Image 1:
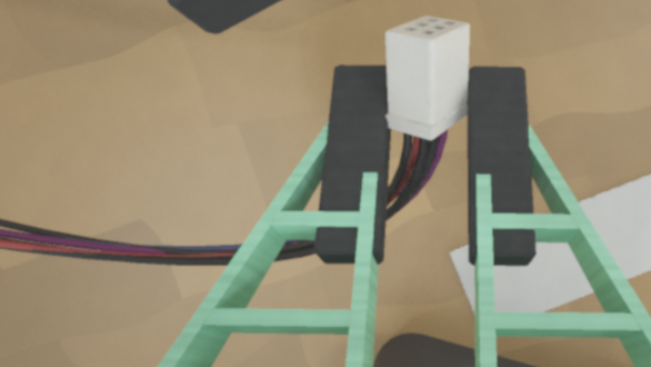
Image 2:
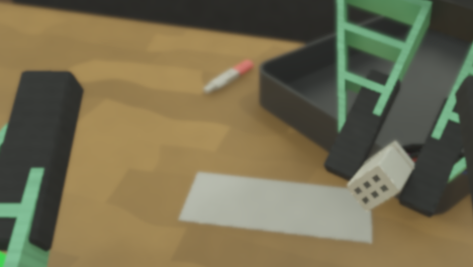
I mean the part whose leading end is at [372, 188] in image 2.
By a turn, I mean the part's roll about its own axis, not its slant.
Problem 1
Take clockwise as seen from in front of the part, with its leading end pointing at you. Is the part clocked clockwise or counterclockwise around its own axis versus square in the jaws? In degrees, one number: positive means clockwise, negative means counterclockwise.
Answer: 31
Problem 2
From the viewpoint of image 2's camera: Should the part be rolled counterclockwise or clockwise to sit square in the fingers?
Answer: Counterclockwise
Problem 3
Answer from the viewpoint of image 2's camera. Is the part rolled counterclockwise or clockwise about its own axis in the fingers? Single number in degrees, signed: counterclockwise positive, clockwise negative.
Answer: -31
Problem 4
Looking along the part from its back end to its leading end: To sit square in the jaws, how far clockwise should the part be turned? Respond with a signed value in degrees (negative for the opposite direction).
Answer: 31
